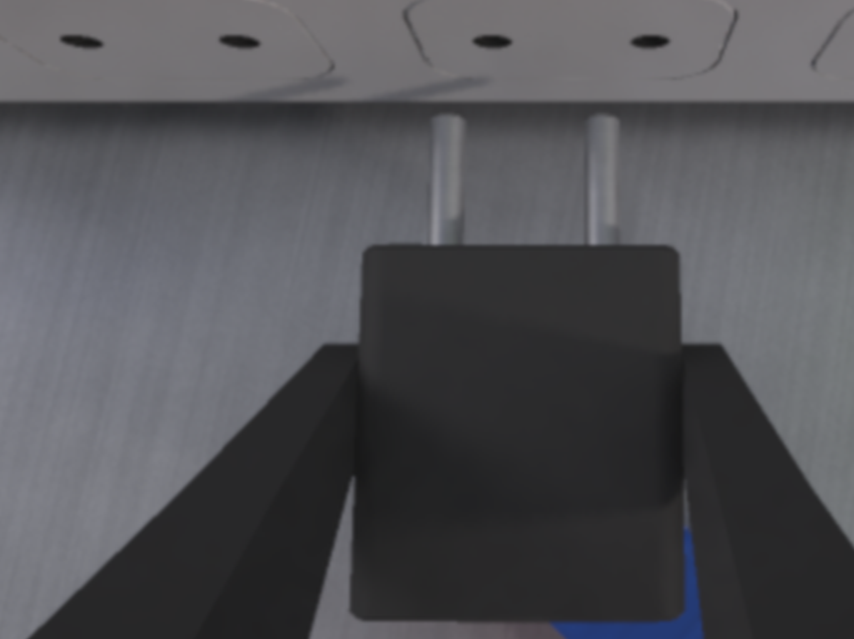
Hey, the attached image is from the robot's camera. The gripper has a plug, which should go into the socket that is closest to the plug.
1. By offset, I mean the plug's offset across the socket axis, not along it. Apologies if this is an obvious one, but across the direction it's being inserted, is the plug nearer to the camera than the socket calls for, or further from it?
further
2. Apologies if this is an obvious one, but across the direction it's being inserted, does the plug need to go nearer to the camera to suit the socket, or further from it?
nearer
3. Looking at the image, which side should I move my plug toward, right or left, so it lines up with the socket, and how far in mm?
Right, 5.6 mm
